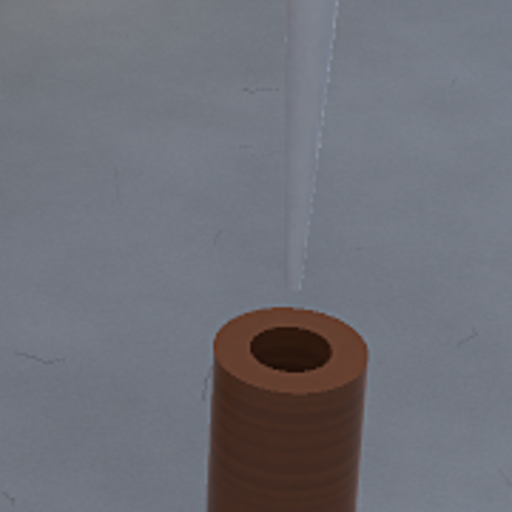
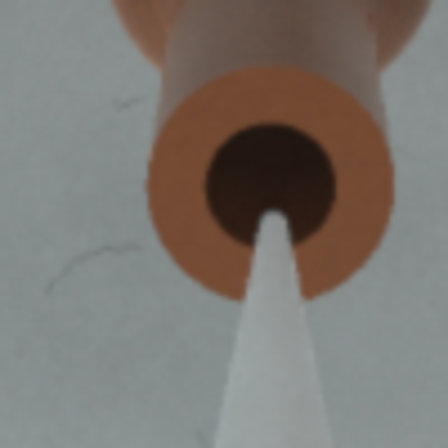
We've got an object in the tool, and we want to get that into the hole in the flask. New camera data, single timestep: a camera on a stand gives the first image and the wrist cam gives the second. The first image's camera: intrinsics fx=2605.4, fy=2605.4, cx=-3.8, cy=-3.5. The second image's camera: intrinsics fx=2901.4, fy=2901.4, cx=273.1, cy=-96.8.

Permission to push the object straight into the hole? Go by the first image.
Yes. It's lined up and straight, so push it straight in.
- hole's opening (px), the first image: [290, 349]
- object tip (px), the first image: [293, 286]
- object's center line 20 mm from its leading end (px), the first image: [306, 78]
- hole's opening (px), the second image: [270, 186]
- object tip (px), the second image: [273, 224]
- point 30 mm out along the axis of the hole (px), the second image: [269, 379]
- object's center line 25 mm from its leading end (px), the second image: [273, 393]
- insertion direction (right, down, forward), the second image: [0.00, -0.18, 0.98]
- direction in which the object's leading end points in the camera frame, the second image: [0.00, -0.18, 0.98]
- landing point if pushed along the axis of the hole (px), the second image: [273, 190]
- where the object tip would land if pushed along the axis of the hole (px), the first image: [289, 347]
